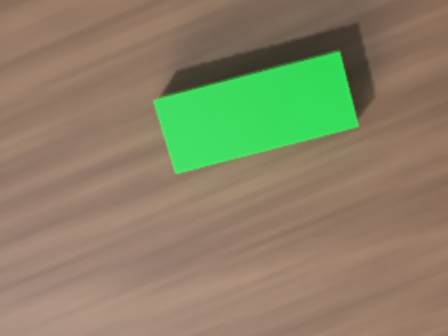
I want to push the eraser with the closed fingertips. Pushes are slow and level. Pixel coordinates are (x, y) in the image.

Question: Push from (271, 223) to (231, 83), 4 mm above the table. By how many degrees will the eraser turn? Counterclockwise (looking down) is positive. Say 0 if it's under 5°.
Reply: -26
